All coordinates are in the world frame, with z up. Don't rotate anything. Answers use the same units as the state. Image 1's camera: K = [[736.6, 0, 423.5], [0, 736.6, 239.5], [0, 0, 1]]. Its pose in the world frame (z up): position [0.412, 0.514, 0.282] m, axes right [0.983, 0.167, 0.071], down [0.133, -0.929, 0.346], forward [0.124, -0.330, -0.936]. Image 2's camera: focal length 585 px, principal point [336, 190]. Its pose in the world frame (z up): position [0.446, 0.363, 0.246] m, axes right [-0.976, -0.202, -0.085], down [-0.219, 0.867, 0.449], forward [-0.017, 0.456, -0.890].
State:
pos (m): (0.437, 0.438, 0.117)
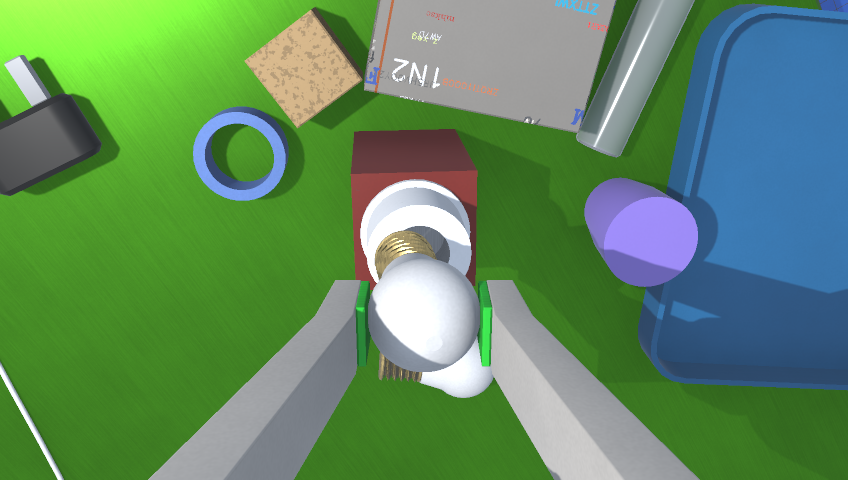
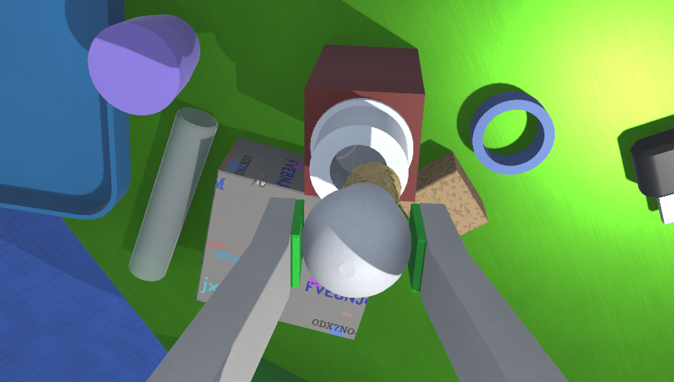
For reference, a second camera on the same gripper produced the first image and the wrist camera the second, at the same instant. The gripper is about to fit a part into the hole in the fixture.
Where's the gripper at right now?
(0.437, 0.438, 0.117)
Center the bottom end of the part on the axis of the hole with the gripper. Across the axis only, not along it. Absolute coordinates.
(0.442, 0.437, 0.117)
